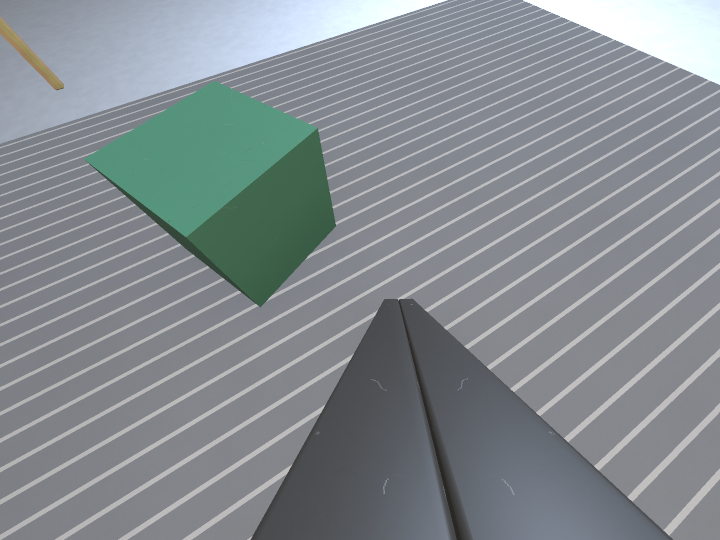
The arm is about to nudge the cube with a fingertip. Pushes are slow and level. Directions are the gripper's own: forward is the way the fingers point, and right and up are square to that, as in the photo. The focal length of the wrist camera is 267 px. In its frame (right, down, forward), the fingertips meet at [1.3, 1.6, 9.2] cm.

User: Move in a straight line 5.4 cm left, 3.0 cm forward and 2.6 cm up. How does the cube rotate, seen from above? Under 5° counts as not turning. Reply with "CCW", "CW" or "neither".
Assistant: neither
